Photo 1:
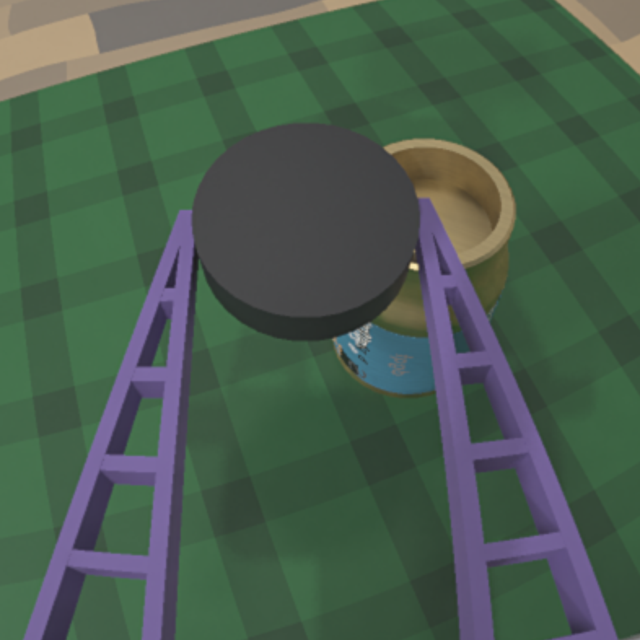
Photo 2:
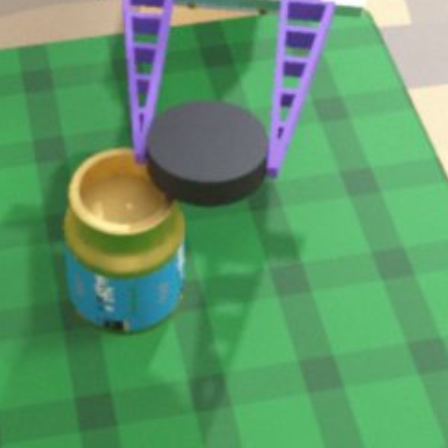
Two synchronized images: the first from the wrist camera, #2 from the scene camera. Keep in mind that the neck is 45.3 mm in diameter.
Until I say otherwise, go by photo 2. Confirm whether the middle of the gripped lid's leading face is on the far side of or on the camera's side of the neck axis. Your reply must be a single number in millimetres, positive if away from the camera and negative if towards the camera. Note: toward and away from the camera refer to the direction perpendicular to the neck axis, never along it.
+11

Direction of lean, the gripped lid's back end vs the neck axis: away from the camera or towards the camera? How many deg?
away, 7°

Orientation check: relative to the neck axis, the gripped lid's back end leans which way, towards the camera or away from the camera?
away

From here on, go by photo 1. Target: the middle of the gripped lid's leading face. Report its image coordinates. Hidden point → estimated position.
(305, 242)

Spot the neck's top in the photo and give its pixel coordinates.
(431, 197)

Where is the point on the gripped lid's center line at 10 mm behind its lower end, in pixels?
(305, 220)

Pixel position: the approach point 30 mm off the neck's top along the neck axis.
(445, 110)

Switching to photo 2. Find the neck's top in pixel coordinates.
(123, 188)

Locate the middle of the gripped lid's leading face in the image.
(206, 164)

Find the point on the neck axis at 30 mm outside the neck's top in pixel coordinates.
(121, 140)

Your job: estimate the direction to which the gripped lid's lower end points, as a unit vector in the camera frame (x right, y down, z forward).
[0.03, 0.81, 0.58]

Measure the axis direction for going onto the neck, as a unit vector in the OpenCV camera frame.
[0.02, 0.73, 0.68]

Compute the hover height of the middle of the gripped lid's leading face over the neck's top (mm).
3 mm

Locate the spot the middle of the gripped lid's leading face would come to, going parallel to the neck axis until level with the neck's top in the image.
(206, 169)

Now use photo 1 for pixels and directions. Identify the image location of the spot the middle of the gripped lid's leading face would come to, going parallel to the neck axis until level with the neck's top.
(306, 250)
